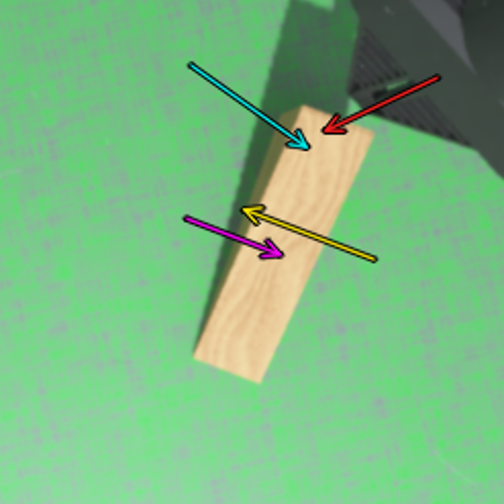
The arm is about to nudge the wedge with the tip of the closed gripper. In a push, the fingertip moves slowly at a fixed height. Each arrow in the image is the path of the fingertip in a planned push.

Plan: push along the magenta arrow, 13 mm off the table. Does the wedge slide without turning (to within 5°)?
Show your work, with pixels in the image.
The push goes from (186, 218) to (279, 254).
In the image, it goes mostly right.
The center of mass is at (289, 212).
The push's line passes below the center of mass.
Pushing right, below the center of mass, turns it counterclockwise.
Answer: No
